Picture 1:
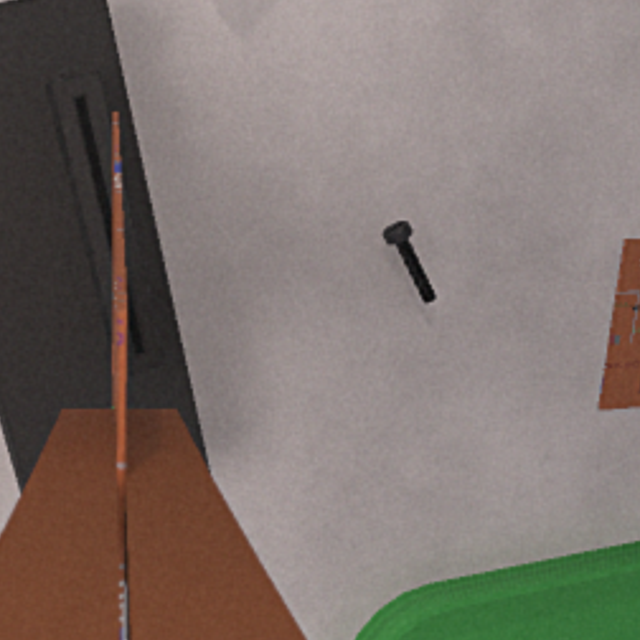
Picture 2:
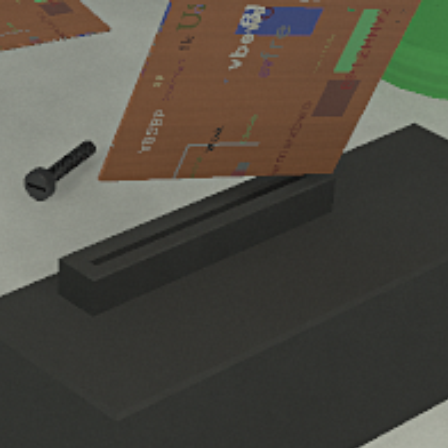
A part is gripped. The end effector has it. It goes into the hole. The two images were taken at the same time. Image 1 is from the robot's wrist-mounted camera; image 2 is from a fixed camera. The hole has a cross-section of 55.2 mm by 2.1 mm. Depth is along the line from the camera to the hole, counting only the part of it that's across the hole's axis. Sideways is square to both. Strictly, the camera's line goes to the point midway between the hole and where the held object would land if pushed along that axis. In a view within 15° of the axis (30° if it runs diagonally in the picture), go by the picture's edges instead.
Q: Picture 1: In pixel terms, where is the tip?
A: (114, 248)

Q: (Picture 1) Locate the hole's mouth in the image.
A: (112, 231)

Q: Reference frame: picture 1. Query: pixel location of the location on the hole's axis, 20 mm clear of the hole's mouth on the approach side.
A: (138, 246)

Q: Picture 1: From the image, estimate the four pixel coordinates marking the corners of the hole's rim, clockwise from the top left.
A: (76, 100), (86, 98), (145, 351), (136, 354)

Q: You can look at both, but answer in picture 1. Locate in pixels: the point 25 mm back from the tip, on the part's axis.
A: (116, 301)

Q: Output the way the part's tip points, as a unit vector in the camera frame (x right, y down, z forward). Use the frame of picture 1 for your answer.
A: [0.00, -0.46, 0.89]

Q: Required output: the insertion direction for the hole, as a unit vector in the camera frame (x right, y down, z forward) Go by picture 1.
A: [-0.24, -0.25, 0.94]

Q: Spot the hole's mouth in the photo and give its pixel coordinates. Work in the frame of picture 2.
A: (202, 214)

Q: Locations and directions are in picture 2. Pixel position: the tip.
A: (219, 176)

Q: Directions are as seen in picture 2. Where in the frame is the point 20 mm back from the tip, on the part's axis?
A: (259, 89)

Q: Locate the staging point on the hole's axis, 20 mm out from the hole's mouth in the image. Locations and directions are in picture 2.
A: (209, 118)

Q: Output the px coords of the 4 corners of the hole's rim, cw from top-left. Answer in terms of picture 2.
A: (90, 258), (299, 170), (306, 174), (97, 262)

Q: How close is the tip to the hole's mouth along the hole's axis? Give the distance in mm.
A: 8 mm

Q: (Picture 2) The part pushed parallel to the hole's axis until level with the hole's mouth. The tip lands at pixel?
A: (216, 216)

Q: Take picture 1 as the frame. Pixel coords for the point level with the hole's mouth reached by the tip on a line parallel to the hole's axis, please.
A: (104, 241)

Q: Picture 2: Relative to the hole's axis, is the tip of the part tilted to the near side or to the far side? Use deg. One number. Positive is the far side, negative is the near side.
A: 5.4

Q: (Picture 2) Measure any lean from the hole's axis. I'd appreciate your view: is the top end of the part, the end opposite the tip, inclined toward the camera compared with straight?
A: Yes

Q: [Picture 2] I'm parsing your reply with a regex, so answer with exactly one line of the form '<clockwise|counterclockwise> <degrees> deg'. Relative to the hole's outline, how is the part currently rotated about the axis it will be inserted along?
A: clockwise 12.0 deg

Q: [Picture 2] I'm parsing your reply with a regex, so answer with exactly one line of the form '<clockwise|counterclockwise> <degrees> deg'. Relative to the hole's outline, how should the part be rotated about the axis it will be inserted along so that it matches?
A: counterclockwise 12.0 deg

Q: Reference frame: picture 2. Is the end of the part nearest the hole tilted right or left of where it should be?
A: left

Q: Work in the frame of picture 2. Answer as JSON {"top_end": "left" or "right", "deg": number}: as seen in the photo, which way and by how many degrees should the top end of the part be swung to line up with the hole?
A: {"top_end": "left", "deg": 17.9}

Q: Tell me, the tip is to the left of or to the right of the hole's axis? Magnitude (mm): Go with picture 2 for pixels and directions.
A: 3 mm right

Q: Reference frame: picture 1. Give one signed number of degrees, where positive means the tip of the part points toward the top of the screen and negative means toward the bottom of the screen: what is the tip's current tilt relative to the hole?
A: 17.9

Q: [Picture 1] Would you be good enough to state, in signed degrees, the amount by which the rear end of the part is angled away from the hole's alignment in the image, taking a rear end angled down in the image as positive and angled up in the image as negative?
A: +17.9°
